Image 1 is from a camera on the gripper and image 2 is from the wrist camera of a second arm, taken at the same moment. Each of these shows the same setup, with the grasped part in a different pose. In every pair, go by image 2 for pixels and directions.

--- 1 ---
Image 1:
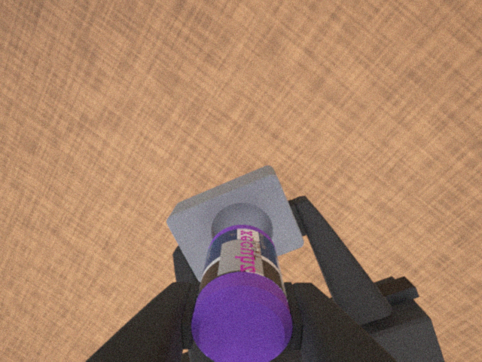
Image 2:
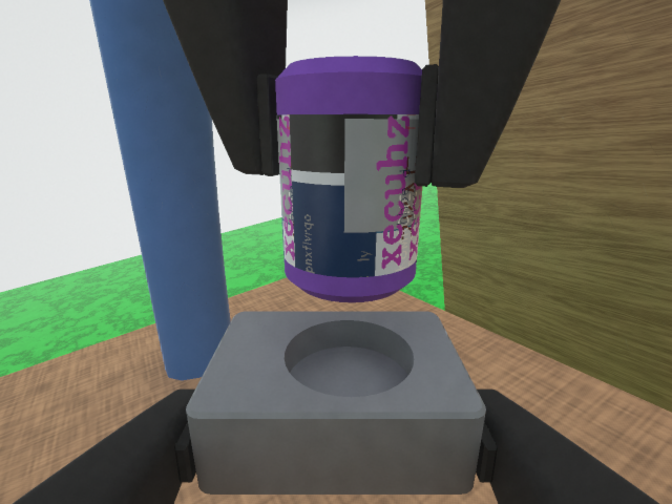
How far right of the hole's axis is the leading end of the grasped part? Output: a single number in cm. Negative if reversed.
0.00

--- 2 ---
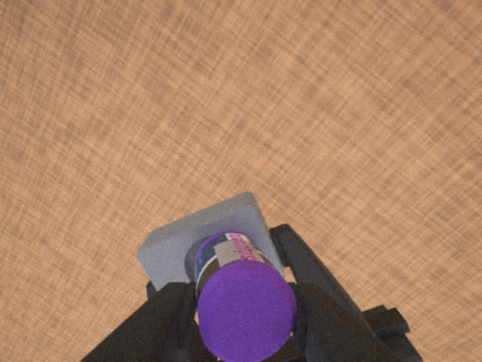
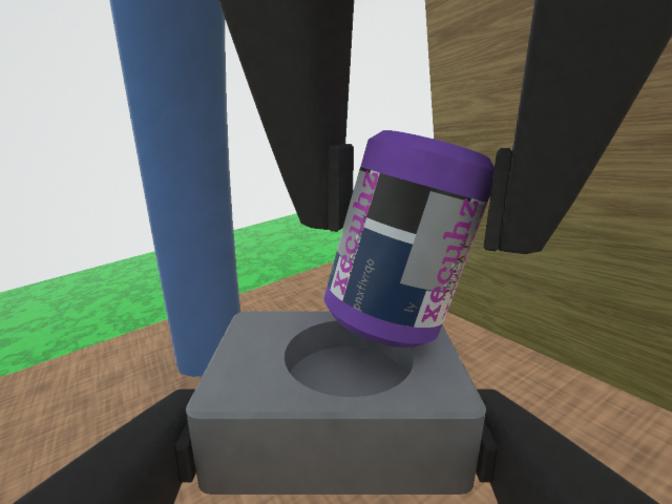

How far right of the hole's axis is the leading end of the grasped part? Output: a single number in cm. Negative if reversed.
+0.53

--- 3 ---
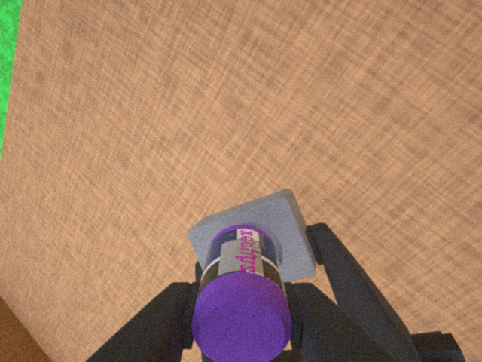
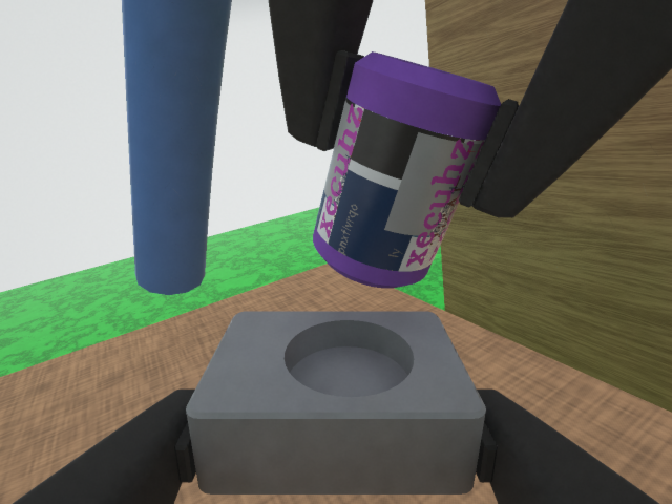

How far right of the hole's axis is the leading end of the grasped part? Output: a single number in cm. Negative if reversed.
+0.32

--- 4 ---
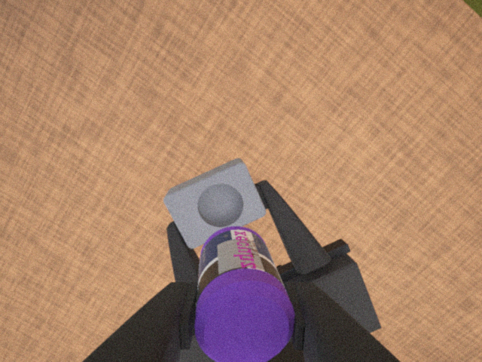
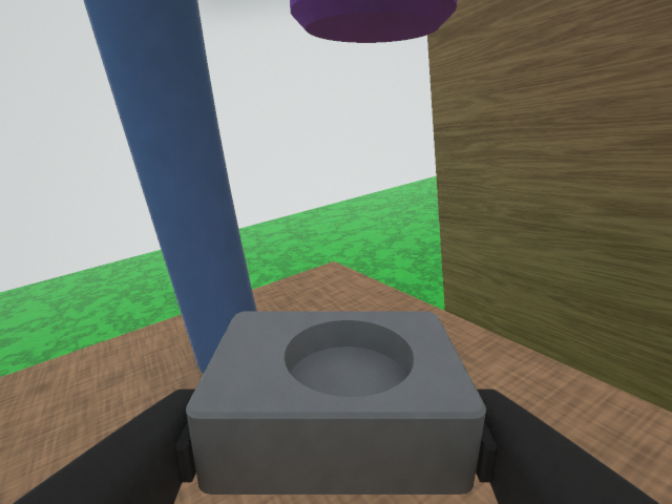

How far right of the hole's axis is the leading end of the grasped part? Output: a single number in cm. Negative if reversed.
+0.26
